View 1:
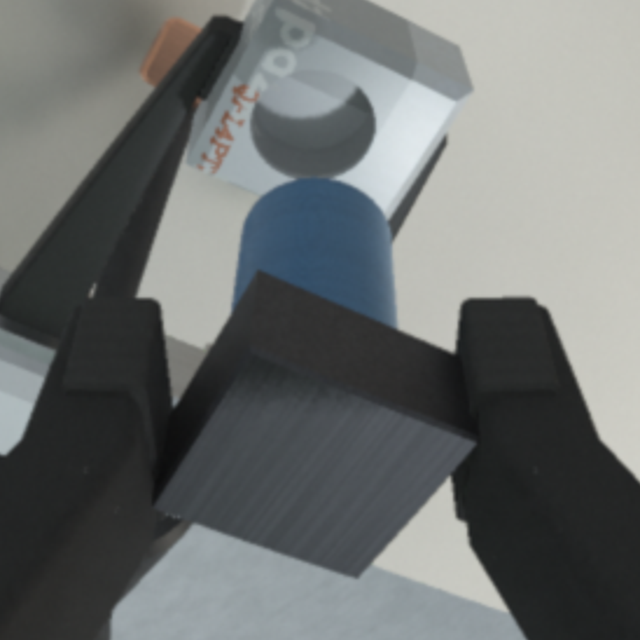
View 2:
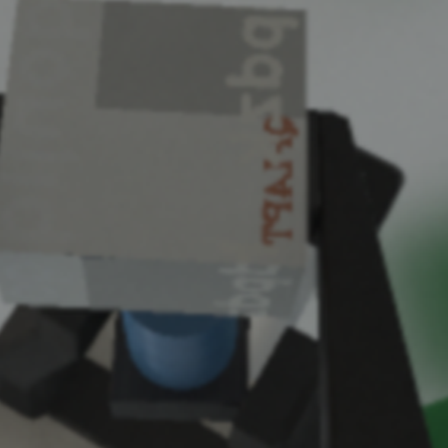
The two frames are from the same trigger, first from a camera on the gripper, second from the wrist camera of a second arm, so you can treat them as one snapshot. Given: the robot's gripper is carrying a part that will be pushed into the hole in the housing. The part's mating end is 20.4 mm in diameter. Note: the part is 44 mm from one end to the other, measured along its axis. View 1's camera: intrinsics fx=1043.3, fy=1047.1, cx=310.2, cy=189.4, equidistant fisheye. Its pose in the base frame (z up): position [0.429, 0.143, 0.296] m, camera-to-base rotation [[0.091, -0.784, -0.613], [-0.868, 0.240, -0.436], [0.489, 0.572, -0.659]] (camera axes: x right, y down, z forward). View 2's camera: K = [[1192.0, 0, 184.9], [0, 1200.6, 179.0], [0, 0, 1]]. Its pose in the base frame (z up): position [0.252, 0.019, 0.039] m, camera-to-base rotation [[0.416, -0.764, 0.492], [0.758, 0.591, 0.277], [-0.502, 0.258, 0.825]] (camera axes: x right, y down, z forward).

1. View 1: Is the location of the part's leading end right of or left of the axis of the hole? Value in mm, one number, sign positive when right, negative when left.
0.0

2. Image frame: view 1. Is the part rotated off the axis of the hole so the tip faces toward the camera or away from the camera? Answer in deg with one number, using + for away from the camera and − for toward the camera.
+1

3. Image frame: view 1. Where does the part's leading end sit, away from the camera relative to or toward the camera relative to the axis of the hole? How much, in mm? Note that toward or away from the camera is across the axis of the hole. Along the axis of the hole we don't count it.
toward, 2.2 mm

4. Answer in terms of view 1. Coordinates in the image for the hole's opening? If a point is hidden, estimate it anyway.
(313, 126)

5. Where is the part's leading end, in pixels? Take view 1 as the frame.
(316, 242)

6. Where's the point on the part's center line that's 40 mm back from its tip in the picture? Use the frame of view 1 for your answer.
(309, 454)

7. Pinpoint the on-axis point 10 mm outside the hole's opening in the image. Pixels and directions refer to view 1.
(313, 157)

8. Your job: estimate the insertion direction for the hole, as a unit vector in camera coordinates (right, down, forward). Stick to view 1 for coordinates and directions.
[-0.01, -0.53, 0.85]

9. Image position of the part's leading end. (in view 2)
(178, 277)

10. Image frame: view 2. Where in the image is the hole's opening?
(175, 195)

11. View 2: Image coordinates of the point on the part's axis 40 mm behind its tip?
(182, 351)

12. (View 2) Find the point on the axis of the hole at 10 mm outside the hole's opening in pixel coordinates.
(174, 224)

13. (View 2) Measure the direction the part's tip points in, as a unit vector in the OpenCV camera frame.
[-0.01, -0.43, -0.90]

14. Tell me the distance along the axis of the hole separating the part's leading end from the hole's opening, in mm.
36.7 mm

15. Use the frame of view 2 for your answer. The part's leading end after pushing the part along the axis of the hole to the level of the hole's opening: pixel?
(183, 182)

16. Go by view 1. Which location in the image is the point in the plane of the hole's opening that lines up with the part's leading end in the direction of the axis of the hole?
(312, 115)

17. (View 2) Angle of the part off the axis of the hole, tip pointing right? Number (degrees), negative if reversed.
-2

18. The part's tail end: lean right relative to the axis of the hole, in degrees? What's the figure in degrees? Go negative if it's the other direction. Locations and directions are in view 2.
+2
